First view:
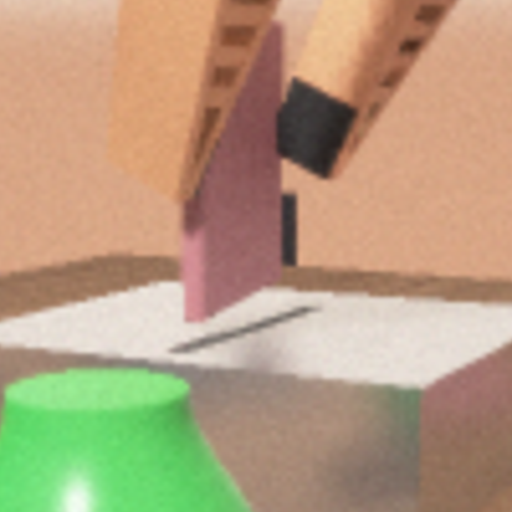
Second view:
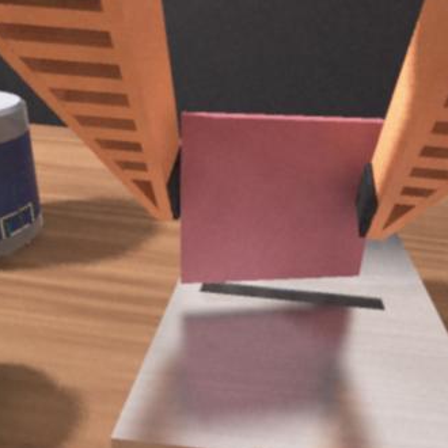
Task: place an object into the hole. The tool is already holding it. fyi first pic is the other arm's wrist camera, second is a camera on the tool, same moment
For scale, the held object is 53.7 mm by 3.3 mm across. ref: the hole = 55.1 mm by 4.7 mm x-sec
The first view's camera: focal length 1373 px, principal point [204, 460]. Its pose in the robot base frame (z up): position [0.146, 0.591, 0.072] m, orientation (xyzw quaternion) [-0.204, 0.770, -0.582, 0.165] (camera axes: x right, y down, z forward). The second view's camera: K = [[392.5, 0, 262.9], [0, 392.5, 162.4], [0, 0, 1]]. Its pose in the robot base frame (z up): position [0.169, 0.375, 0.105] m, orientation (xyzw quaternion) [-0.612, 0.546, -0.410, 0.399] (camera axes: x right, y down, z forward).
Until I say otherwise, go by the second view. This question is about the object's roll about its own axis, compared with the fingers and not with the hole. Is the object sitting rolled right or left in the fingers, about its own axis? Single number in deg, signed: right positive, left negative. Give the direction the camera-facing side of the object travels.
+13
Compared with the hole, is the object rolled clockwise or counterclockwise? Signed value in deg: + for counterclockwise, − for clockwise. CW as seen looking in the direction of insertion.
+13
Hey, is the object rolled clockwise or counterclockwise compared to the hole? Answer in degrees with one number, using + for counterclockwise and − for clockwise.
+13
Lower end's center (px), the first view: [237, 298]
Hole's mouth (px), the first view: [252, 326]
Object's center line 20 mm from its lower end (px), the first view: [237, 186]
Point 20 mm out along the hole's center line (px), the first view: [251, 218]
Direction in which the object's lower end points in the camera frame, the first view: [0.01, 0.97, 0.26]
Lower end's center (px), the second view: [272, 276]
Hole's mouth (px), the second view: [290, 294]
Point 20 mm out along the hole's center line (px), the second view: [297, 237]
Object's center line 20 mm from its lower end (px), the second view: [278, 217]
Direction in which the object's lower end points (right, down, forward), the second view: [-0.08, 0.94, 0.35]
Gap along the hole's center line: 6 mm
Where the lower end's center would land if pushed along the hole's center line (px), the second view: [271, 293]
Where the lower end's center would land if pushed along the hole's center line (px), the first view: [237, 331]
